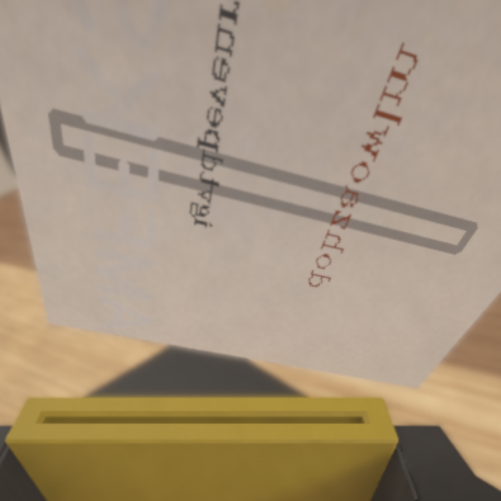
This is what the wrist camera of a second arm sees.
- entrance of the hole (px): (203, 417)
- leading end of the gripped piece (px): (248, 357)
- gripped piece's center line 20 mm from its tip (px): (294, 212)
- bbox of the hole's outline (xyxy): [44, 413, 361, 420]
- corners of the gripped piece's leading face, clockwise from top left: (61, 322), (407, 383), (408, 388), (59, 326)
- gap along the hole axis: 12.6 mm
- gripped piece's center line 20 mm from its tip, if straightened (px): (251, 199)
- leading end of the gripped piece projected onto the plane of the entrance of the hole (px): (247, 419)

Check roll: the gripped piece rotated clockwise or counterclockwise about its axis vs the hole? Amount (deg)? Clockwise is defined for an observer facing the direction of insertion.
0°

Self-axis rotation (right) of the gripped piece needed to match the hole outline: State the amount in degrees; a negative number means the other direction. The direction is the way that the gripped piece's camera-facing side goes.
0

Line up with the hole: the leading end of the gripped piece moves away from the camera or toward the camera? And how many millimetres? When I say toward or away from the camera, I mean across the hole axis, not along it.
1.0 mm away

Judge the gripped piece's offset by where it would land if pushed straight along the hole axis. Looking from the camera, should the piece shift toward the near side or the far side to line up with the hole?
Far side

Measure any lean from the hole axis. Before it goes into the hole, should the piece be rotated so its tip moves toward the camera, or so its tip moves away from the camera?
It should be rotated so its tip moves toward the camera.

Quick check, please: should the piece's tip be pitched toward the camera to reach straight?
Yes

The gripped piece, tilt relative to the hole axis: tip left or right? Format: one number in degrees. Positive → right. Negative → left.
-12

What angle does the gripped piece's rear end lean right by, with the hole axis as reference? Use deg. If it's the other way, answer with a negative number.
12

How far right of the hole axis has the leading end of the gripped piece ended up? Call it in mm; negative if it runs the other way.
7.4
